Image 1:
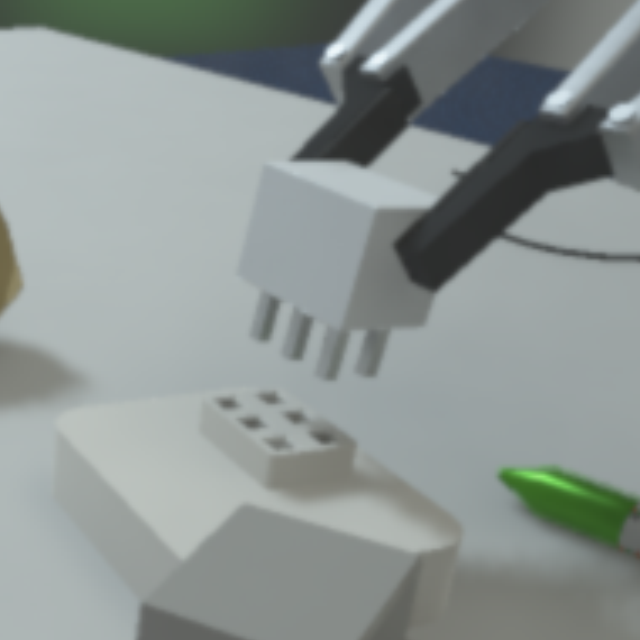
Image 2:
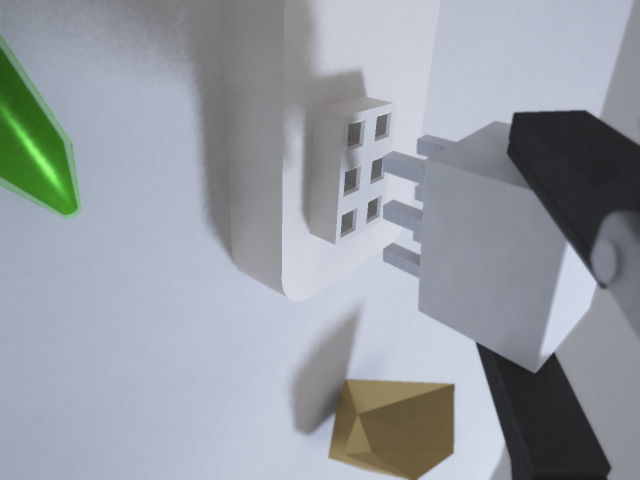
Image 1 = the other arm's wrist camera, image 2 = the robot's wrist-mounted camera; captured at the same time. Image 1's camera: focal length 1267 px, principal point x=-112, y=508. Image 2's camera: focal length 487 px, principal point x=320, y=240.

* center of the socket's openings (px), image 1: x=277, y=419
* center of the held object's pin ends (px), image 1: x=310, y=356
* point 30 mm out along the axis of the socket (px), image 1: x=296, y=301
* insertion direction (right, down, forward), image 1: [0.00, 0.88, 0.48]
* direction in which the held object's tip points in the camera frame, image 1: [-0.11, 0.87, 0.47]
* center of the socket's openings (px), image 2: x=365, y=175
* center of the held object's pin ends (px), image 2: x=404, y=199
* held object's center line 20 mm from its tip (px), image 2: x=479, y=227
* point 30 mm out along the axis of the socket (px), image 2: x=471, y=209
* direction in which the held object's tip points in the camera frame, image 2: [-0.69, -0.35, 0.63]
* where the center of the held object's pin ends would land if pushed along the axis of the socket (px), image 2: x=351, y=181
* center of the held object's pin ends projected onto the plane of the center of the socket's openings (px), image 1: x=300, y=416
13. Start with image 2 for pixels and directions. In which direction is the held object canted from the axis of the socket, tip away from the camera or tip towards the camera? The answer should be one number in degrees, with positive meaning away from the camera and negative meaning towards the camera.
6.3
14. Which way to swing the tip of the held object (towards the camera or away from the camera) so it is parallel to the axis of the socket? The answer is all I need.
towards
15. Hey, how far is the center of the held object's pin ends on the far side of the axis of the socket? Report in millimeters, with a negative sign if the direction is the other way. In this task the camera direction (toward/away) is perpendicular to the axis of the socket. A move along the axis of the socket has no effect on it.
-6
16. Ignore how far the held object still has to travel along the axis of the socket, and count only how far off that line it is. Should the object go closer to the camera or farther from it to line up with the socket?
Farther
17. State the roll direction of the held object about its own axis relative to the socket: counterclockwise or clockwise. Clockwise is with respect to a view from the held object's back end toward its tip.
counterclockwise
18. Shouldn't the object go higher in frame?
Yes
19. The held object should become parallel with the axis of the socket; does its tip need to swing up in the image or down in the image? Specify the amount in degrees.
1.3 degrees down
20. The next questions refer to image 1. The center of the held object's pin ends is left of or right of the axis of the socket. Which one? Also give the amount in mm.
5 mm right
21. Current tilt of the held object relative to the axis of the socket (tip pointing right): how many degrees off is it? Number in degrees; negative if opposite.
-6.0
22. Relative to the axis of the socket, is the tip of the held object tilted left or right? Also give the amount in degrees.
6.0 degrees left
